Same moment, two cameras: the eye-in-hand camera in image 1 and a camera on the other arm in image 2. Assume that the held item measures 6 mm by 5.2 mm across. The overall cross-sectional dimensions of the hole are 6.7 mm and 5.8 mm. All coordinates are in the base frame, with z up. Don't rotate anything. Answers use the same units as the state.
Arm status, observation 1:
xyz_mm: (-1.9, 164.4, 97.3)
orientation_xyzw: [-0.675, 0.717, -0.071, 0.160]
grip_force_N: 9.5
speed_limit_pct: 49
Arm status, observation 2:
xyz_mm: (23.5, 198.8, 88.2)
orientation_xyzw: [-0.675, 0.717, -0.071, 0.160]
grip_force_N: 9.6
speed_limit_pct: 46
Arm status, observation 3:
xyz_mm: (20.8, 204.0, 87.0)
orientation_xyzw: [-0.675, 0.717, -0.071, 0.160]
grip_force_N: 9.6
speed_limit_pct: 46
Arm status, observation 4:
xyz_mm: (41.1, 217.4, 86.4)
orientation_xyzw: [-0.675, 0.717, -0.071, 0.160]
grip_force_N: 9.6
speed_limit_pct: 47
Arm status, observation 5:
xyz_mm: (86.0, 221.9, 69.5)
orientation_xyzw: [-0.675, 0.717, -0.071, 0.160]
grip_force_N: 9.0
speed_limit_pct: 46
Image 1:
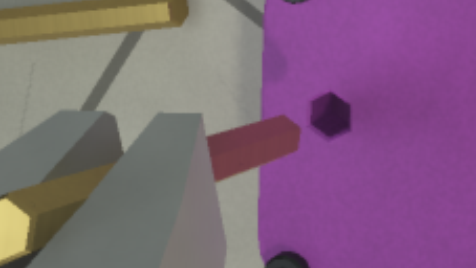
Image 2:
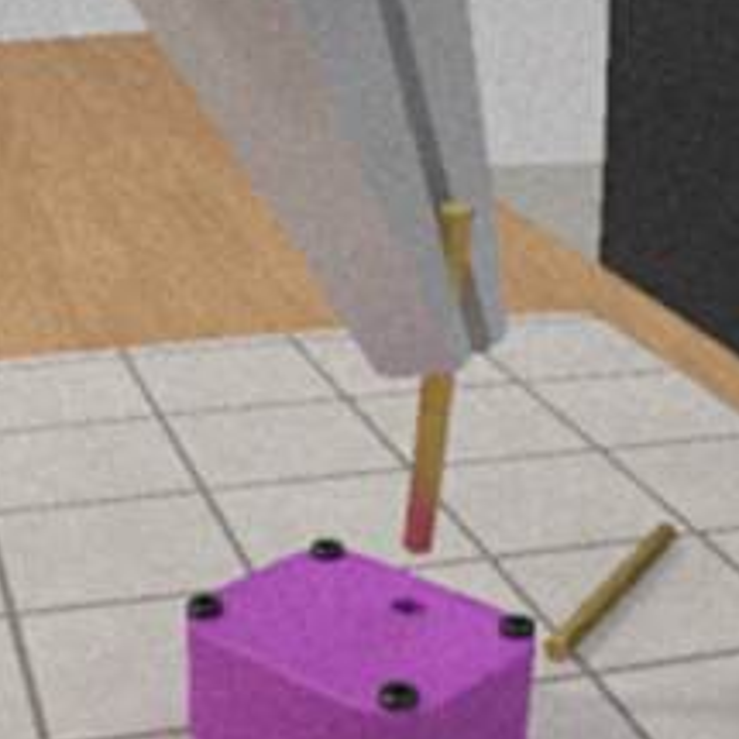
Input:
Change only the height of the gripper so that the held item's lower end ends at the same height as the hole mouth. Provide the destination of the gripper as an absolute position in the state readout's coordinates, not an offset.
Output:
(86.0, 221.9, 59.1)

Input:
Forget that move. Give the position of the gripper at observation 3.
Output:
(20.8, 204.0, 87.0)

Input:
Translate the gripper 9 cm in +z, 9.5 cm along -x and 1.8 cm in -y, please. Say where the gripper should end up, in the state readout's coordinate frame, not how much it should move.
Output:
(-9.0, 203.9, 159.5)
